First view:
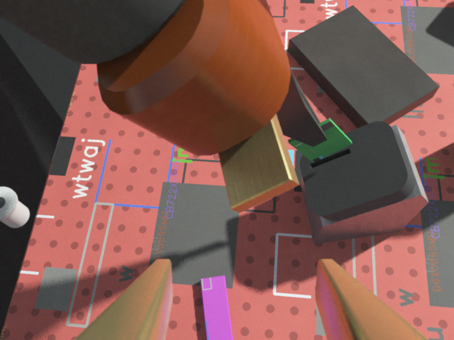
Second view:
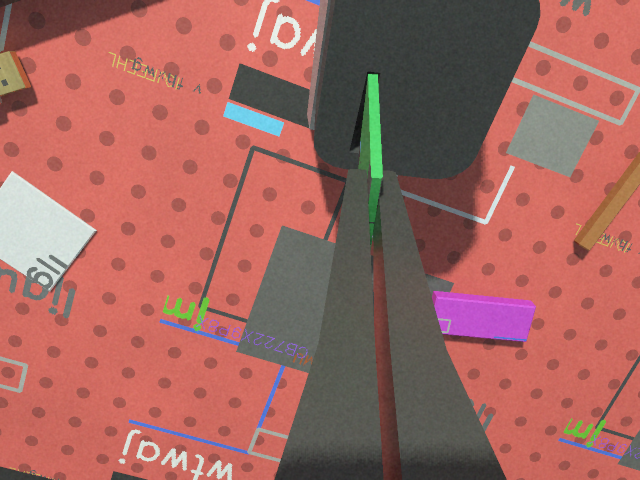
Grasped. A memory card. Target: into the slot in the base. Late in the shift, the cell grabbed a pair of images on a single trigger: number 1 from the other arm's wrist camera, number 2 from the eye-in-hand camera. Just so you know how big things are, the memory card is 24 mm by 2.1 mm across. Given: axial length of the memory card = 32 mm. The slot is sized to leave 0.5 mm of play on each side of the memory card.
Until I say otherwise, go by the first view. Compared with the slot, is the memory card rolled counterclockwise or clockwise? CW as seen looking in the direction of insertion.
Counterclockwise
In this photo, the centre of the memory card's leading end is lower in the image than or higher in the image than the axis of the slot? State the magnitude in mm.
0.8 mm higher
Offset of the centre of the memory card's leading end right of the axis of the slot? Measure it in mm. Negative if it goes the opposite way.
4.3
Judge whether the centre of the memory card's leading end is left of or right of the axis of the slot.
Right
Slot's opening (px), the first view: (329, 158)
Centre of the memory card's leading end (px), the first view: (332, 152)
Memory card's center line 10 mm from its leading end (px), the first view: (325, 145)
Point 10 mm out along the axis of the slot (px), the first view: (322, 153)
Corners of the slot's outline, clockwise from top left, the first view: (309, 164), (349, 148), (350, 152), (310, 168)
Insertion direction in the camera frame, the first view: [0.57, 0.29, 0.77]
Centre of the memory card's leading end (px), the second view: (367, 118)
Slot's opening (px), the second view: (363, 115)
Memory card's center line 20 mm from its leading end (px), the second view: (368, 179)
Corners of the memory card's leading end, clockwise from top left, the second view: (368, 73), (377, 74), (366, 157), (358, 157)
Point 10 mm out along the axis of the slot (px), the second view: (364, 142)
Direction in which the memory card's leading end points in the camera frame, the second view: [0.04, -0.76, 0.65]
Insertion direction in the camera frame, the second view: [0.03, -0.78, 0.63]
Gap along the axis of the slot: 6.5 mm
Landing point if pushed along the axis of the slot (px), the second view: (366, 101)
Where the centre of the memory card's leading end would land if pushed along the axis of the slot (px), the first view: (336, 155)
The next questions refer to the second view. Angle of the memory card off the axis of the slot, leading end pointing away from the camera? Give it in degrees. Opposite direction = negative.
1
